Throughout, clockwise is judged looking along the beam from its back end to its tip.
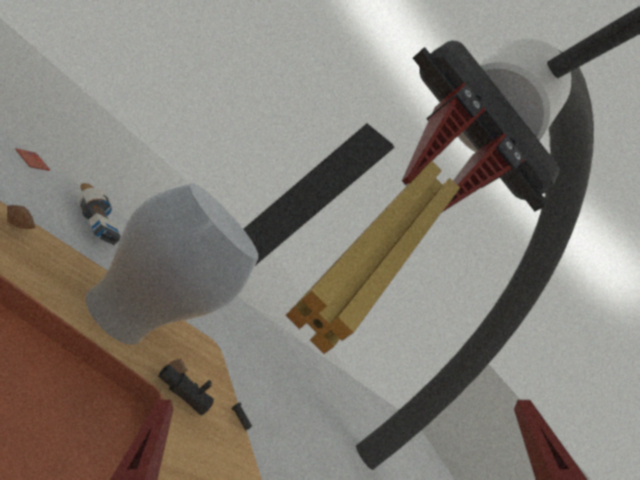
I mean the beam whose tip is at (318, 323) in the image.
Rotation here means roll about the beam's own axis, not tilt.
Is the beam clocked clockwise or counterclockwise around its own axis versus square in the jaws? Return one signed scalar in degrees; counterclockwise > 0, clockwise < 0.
-8
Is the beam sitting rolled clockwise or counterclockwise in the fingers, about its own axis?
clockwise
